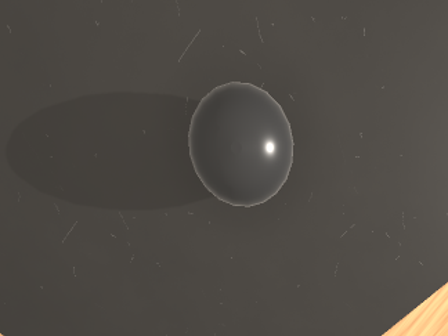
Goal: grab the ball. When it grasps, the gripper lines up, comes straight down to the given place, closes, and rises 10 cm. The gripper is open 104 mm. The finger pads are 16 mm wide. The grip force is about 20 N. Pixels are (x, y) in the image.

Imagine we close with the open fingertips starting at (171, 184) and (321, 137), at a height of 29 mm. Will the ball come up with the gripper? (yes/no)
yes
